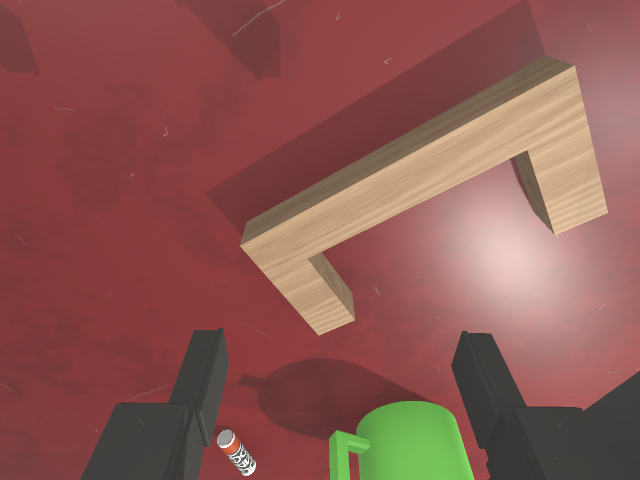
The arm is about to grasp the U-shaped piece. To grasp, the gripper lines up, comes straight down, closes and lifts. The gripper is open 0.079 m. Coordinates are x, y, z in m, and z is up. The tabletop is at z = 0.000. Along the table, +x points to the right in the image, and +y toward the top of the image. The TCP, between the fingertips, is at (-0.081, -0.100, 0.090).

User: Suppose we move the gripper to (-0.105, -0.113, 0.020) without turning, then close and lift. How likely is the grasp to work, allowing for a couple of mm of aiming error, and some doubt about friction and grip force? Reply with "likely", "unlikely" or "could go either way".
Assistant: could go either way

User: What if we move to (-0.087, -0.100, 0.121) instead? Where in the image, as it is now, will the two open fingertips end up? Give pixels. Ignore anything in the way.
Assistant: (183, 433) and (466, 435)

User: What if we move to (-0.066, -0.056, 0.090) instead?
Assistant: (260, 241) and (538, 245)

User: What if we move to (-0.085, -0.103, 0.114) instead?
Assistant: (198, 418) and (464, 420)
